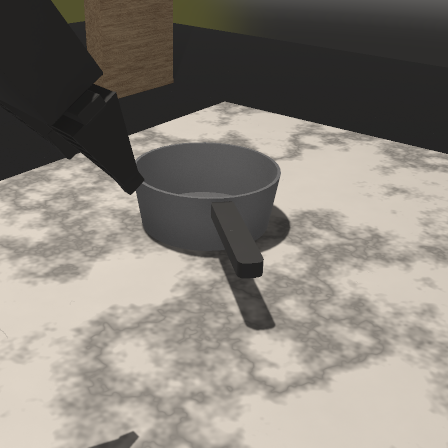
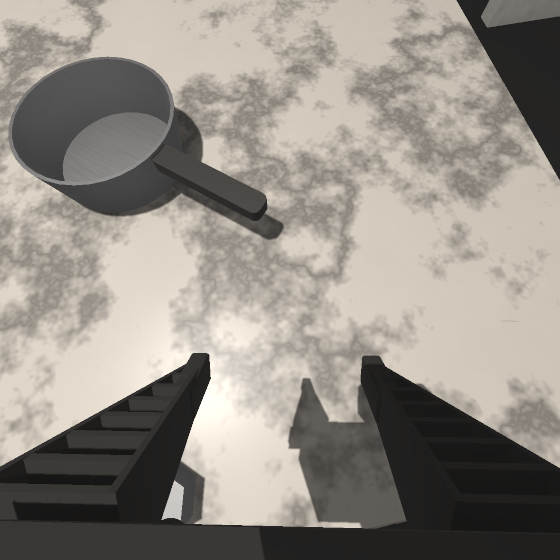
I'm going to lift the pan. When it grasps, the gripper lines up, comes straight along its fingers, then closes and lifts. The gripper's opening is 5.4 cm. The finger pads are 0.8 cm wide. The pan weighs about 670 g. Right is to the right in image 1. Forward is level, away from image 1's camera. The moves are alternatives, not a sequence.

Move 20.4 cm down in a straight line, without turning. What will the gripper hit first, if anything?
The table

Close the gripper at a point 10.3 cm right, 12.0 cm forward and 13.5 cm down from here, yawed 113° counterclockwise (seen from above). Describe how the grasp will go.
It slips out as the fingers close.
